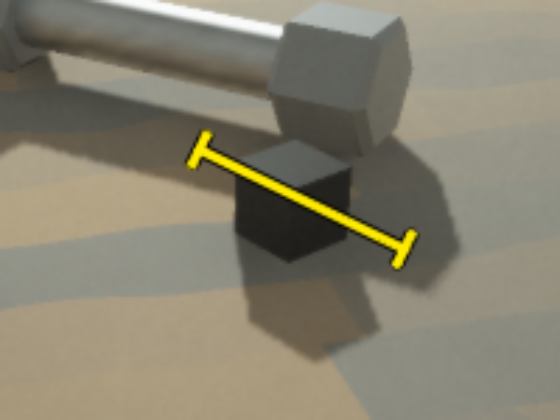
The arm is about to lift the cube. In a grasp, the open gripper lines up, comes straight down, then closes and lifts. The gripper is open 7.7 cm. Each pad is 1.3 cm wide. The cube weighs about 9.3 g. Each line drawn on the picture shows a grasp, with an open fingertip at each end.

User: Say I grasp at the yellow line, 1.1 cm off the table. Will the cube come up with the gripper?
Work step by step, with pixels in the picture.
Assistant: Open fingertips: (199, 149) and (404, 249)
Way in: clear.
The fingers overlap it by 1.0 cm from their tips.
Width at the pads: 2.1 cm
Once gripped, the pads press on it head-on.
Weight: about 9.3 g
Center of mass: (292, 199), 0.2 cm horizontally from the middle of where it's gripped
The pads can hold that.
Answer: Yes
